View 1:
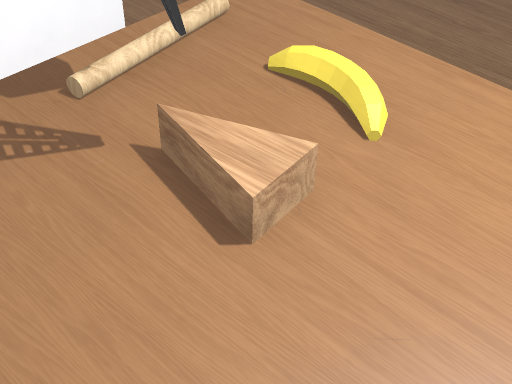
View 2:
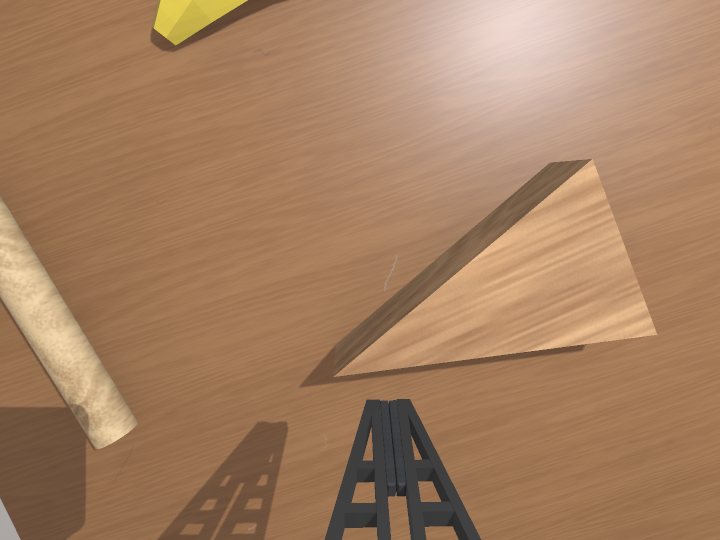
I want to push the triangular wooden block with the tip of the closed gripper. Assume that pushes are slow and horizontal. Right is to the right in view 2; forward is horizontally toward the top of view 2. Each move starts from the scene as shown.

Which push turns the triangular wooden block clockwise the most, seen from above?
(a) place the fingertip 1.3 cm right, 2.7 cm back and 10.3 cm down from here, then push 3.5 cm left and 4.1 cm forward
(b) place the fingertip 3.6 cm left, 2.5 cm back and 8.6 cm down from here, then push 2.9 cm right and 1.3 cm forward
(a)
